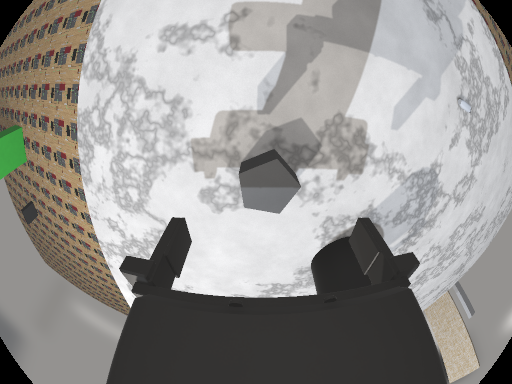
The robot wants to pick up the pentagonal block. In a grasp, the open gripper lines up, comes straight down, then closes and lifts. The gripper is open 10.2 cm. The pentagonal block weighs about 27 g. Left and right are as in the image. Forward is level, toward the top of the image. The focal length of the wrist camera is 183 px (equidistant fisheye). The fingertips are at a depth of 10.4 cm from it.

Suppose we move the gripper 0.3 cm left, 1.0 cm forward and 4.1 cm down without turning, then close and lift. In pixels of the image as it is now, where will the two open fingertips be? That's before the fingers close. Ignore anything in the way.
(199, 182) and (332, 184)

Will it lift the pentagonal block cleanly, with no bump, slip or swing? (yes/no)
yes
